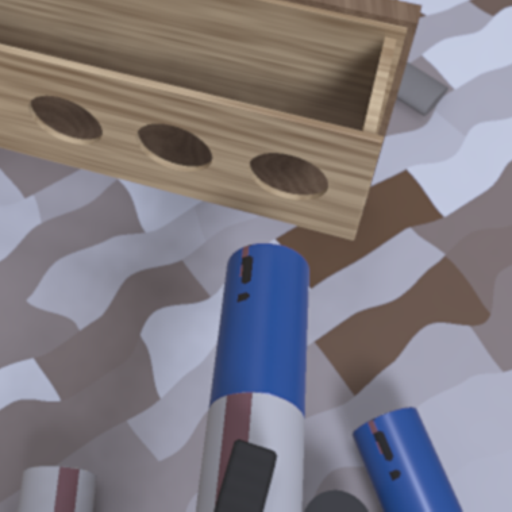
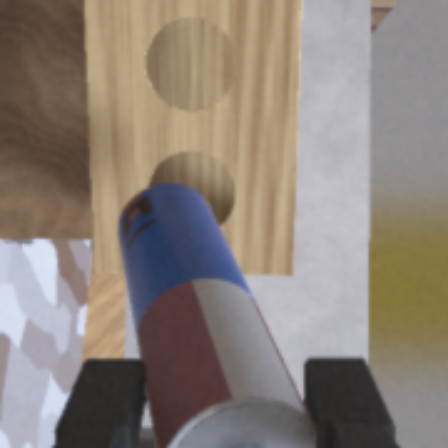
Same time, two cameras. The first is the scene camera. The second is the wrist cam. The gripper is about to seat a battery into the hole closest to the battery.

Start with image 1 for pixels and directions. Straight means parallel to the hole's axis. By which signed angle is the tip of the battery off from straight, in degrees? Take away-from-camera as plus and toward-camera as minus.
+14.0°
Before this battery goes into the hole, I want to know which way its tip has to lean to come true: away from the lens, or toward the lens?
Toward the lens
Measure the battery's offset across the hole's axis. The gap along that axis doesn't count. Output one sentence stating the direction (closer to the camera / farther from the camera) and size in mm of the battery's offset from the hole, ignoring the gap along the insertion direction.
The battery is 3.8 mm farther from the camera.
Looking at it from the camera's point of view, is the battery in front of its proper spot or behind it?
behind
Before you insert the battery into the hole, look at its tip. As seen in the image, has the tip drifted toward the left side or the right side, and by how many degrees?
The left side, 8.9 degrees
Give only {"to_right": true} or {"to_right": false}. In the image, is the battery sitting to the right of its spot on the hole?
{"to_right": true}
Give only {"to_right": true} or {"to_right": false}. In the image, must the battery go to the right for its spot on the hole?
{"to_right": false}
